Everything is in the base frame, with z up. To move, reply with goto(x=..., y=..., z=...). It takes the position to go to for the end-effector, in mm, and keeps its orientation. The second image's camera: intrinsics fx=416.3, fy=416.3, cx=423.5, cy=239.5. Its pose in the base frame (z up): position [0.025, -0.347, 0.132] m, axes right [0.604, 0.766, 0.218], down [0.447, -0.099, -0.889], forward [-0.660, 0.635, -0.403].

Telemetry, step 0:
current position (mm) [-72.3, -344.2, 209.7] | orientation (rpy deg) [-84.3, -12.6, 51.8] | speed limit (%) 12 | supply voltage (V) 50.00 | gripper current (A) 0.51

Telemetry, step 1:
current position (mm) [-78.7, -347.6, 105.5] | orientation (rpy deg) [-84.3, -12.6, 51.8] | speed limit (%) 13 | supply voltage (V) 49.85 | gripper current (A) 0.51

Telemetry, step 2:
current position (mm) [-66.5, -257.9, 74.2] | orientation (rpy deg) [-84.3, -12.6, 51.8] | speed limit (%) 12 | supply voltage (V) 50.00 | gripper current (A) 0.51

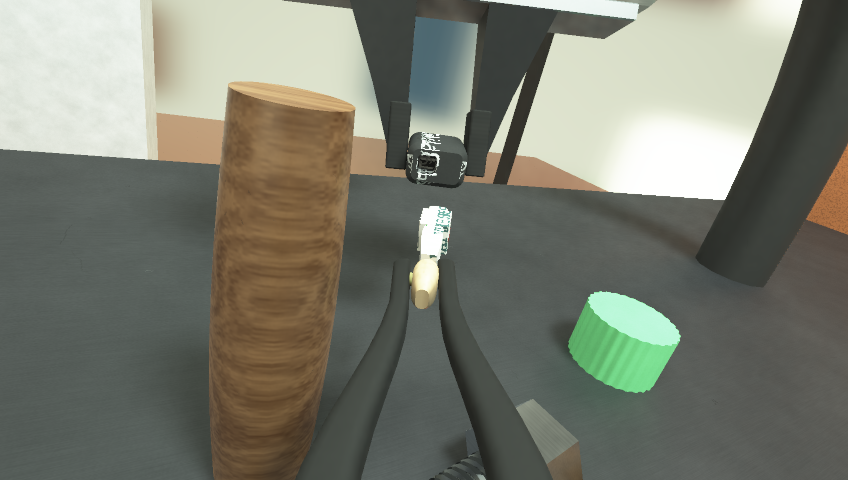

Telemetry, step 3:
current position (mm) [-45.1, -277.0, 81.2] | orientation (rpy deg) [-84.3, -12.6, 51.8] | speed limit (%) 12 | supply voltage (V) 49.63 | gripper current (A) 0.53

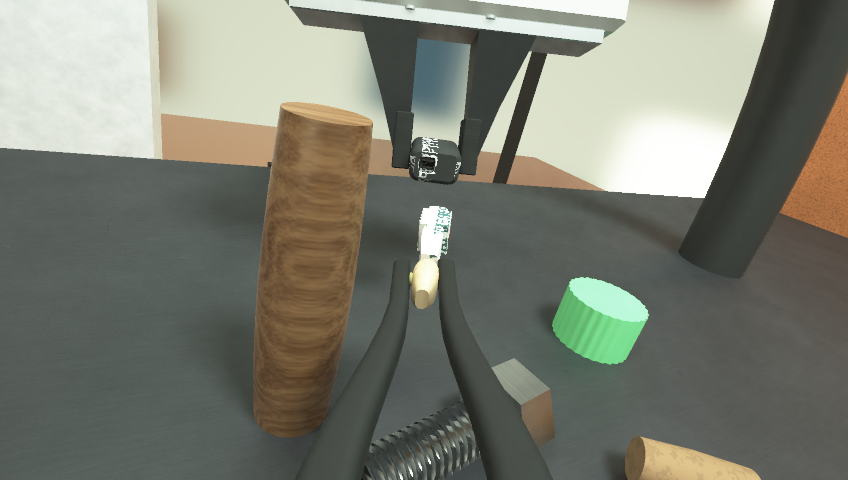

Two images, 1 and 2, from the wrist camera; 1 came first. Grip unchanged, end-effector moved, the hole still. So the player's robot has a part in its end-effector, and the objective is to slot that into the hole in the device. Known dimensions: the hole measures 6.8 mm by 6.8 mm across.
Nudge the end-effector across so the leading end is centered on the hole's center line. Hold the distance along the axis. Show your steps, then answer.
Now at [-45.1, -277.0, 81.2]
Move by [-1.9, -2.6, 1.3]
x: -45.1 - 1.9 = -47.0
y: -277.0 - 2.6 = -279.6
z: 81.2 + 1.3 = 82.5
Answer: goto(x=-47.0, y=-279.6, z=82.5)
